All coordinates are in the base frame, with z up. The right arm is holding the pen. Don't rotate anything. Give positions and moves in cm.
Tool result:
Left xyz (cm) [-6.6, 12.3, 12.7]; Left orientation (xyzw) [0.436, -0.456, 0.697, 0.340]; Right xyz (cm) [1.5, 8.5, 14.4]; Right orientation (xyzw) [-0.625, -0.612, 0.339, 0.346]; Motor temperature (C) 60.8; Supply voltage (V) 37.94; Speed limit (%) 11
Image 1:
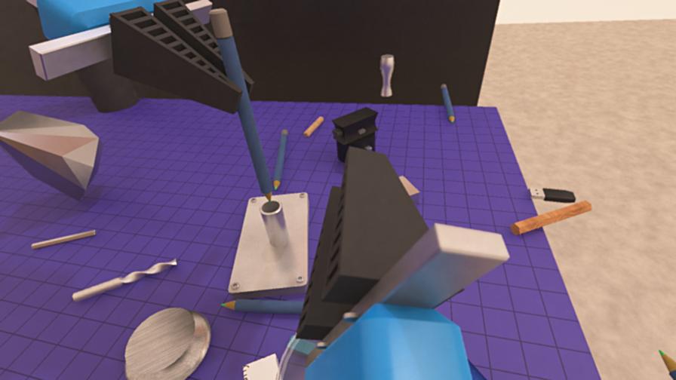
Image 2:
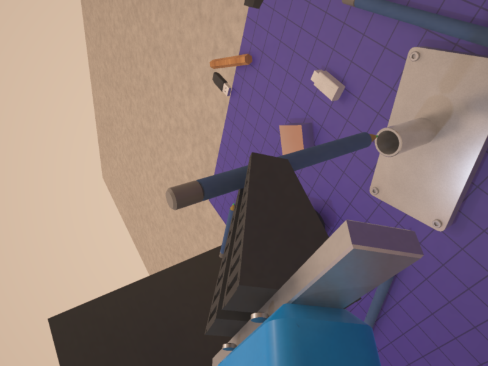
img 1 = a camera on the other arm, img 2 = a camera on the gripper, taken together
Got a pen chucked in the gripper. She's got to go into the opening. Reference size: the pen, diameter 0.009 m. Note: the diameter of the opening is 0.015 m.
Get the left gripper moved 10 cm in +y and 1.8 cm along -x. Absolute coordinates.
[-8.4, 22.3, 12.7]
